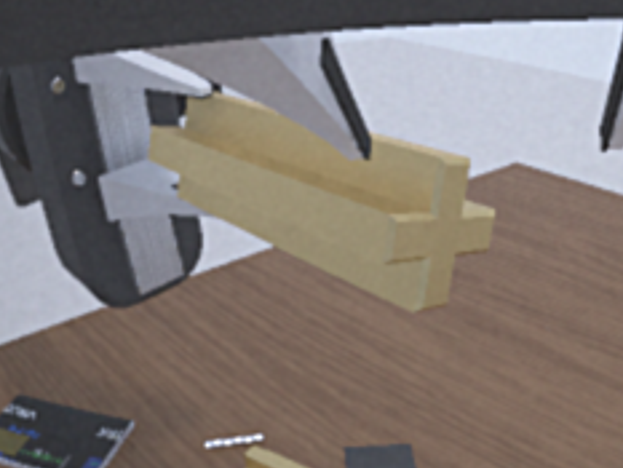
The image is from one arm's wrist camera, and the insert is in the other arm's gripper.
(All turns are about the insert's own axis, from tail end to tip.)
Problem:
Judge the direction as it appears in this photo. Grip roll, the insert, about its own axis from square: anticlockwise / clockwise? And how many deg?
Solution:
Clockwise, 19 degrees

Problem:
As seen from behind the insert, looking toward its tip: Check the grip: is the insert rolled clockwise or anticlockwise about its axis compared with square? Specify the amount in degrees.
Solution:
Anticlockwise, 19 degrees
